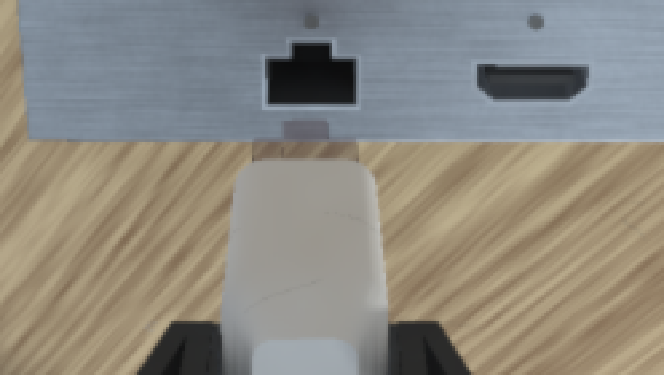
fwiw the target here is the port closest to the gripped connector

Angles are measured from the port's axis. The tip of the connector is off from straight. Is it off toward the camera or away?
away
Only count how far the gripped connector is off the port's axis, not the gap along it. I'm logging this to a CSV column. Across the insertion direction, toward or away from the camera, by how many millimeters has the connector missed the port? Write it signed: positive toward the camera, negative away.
1.0
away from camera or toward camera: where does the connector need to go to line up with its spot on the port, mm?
away from camera, 1.0 mm
